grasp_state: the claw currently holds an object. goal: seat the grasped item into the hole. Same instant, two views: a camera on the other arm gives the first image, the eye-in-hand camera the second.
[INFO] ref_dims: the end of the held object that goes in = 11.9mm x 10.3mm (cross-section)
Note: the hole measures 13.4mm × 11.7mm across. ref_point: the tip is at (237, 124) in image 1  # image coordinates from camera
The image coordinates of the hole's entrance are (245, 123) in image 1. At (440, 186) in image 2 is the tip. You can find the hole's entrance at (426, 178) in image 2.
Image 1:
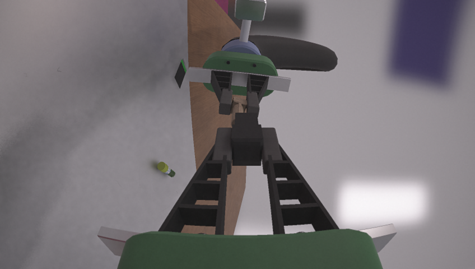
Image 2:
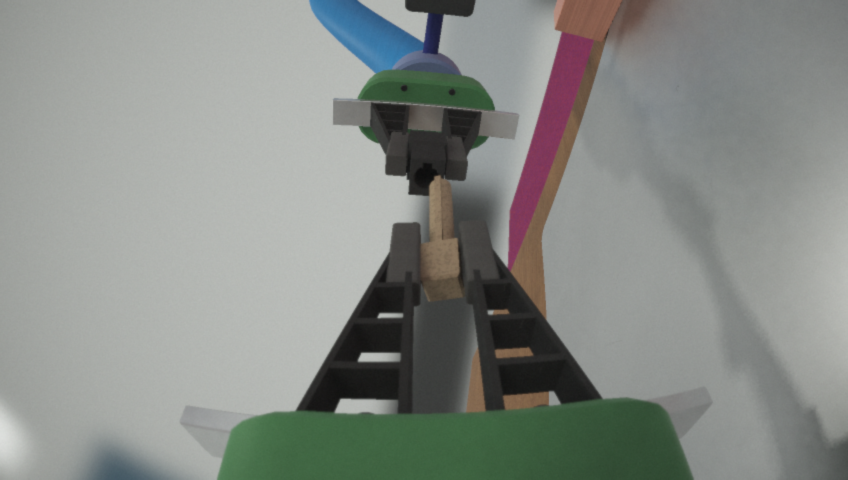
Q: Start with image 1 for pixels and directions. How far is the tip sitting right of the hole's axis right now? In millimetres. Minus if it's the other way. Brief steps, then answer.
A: Tip at (237, 124), hole at (245, 123)
Gap along the axis ≈ 3.1 mm
Pushed straight in, it lands at (237, 126)
Its miss has a component of 8.6 px left
Scale that way ≈ 1.28 px/mm
Offset = 8.6 / 1.28 = 6.7 mm
Answer: -6.7
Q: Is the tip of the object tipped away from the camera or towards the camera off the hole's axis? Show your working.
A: Tip at (237, 124)
50 mm back along its center line: (238, 106)
If it were straight, that would be at (238, 98)
The difference has a component of 8.3 px away from the camera
At about 0.9 px/mm, that's 8.3 / 0.9 = 9.2 mm
Its rear end leans asin(9.2 / 50) = 11° that way, so its tip points towards the camera
Answer: towards
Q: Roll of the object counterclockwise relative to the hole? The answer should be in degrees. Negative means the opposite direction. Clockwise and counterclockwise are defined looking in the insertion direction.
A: 18
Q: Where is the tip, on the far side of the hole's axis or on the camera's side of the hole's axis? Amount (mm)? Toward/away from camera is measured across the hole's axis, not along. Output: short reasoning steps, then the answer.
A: Image 1: tip at (237, 124), hole at (245, 123)
Image 2: tip at (440, 186), hole at (426, 178)
Let g be the gap along the axis, d the offset away from image 1's camera, and s the offset to the right in image 1
s ≈ -6.7 mm
In image 1 it looks -0.2 mm out along the axis: 0.51 g - 0.86 d - 0.03 s = -0.2
In image 2 it looks 4.1 mm out along the axis: 0.43 g + 0.9 d - 0.1 s = 4.1
Solving: g = 3.1 mm, d = 2.3 mm
Answer: 2.3 mm to the far side
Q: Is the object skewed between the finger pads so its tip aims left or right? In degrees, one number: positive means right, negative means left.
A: -1
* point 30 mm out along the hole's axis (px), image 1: (245, 106)
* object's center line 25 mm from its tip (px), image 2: (441, 222)
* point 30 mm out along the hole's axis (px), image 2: (427, 209)
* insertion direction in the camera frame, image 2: [-0.02, -0.58, 0.82]
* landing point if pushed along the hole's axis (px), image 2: (440, 183)
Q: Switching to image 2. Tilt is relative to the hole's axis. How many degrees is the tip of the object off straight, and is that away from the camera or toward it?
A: 11°, toward the camera
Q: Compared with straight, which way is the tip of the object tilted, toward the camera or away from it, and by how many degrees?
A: Toward the camera, 11°
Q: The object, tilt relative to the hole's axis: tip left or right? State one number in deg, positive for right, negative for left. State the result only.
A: 1
